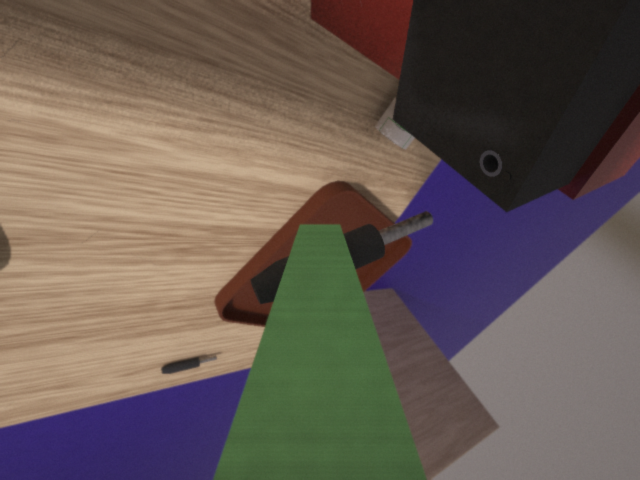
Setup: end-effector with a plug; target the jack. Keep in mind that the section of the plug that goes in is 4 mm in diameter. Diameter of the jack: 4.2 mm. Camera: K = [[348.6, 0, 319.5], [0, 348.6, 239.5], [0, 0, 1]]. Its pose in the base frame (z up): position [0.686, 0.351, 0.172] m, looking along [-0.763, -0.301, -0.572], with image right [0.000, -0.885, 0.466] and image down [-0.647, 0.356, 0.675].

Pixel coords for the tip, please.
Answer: (429, 217)
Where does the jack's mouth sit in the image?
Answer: (490, 163)
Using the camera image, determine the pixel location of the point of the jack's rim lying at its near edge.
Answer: (497, 160)
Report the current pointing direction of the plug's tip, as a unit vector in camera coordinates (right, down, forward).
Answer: [0.88, -0.36, 0.30]
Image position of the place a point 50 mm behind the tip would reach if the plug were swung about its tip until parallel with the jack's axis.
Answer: (257, 290)
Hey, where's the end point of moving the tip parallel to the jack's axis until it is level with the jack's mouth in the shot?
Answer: (448, 209)
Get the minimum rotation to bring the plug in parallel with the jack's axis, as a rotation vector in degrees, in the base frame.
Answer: [0, 0, 0]
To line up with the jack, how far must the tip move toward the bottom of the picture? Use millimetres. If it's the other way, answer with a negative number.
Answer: -6.5
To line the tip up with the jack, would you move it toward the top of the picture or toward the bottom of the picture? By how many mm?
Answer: up, 6.5 mm
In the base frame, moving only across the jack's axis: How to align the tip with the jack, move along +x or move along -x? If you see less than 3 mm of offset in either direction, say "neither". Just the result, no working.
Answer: +x
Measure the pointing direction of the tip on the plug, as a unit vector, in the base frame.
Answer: [0.00, -1.00, 0.00]
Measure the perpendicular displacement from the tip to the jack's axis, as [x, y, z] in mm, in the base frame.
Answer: [19.6, 0.0, 5.9]
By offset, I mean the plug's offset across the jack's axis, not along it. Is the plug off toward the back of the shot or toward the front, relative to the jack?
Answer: Toward the back
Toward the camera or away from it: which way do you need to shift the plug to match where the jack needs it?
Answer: Toward
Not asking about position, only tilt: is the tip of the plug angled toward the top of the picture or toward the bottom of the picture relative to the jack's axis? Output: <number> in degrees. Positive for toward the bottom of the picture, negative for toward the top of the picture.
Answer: -0.1
